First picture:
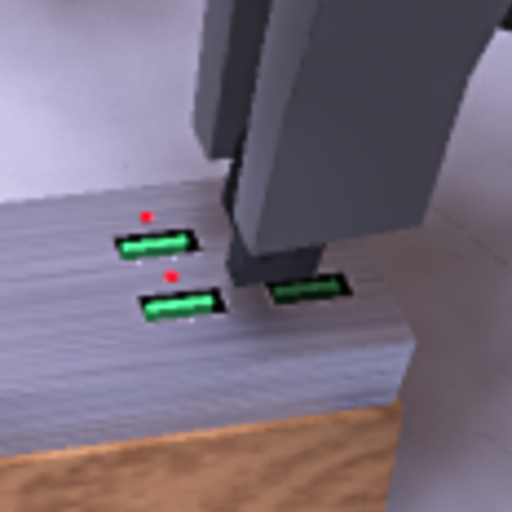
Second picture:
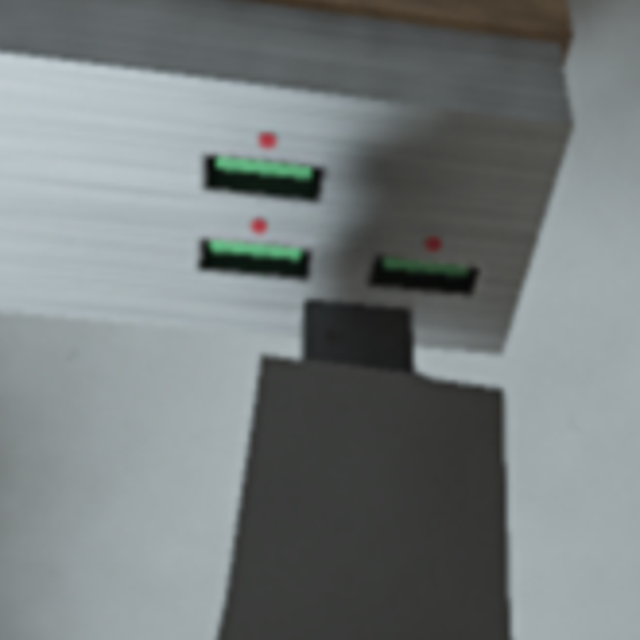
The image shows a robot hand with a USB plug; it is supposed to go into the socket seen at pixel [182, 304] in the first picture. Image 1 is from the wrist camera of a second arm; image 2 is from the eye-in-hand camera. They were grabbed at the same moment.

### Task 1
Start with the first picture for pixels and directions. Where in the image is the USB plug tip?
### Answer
(269, 271)
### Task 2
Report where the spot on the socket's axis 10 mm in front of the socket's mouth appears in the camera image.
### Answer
(195, 256)
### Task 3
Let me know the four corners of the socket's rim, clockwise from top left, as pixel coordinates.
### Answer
(136, 297), (218, 287), (229, 312), (146, 322)
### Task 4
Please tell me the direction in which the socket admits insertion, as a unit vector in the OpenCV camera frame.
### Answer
[-0.09, 0.69, 0.72]
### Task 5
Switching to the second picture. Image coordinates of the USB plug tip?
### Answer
(356, 315)
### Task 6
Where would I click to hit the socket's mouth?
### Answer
(255, 259)
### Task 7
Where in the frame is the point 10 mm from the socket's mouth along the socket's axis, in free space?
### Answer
(252, 324)
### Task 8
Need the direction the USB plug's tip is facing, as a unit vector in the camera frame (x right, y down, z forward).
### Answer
[-0.08, -0.79, 0.61]
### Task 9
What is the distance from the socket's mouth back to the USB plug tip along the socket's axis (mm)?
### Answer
6.2 mm
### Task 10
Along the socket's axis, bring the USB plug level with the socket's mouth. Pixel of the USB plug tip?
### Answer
(355, 276)
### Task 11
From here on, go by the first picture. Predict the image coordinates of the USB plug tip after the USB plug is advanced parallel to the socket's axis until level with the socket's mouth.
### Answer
(260, 300)
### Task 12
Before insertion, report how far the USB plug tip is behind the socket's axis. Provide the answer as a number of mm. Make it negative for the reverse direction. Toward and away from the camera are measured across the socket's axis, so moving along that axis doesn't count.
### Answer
4.8
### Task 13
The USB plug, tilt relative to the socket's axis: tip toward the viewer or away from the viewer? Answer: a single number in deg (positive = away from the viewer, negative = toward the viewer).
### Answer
0
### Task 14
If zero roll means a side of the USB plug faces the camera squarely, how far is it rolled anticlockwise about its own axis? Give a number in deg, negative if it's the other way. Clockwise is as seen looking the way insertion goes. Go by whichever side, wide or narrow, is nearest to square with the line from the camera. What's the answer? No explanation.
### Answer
32
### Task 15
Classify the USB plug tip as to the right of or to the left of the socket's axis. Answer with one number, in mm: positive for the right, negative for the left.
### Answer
10.3
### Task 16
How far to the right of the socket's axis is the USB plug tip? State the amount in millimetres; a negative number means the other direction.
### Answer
10.3
